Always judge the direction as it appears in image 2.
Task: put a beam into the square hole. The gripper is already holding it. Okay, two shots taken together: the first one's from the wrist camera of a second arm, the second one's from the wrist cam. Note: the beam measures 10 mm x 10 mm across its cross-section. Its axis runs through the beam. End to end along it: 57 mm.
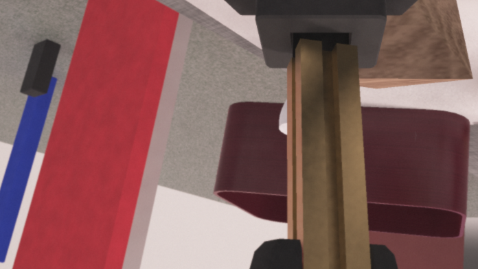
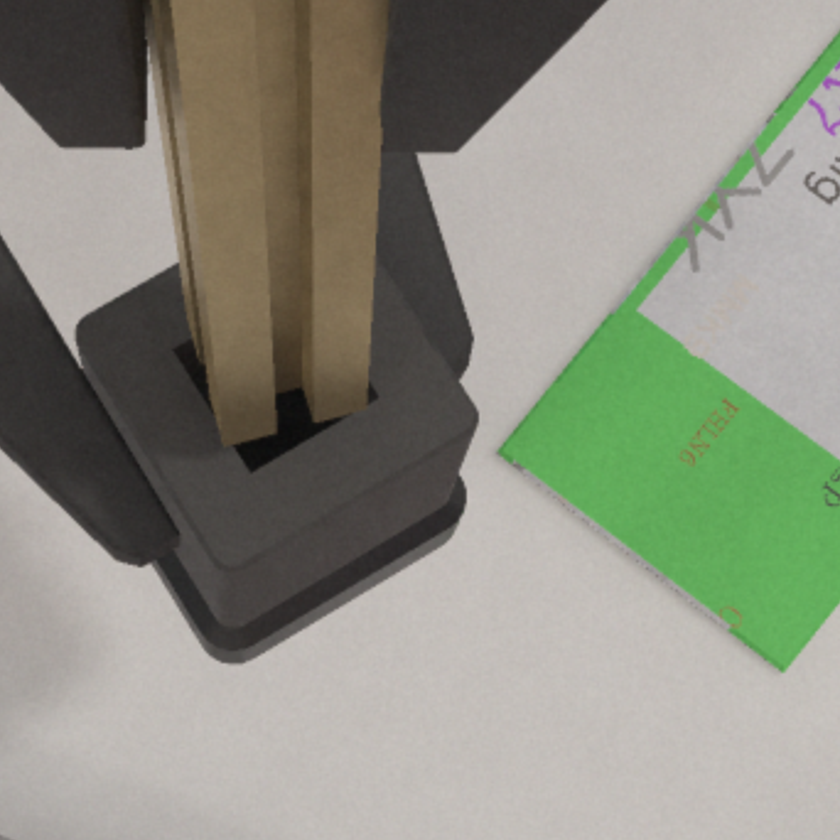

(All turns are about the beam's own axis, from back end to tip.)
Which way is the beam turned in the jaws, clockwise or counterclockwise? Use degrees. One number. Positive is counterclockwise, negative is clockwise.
16
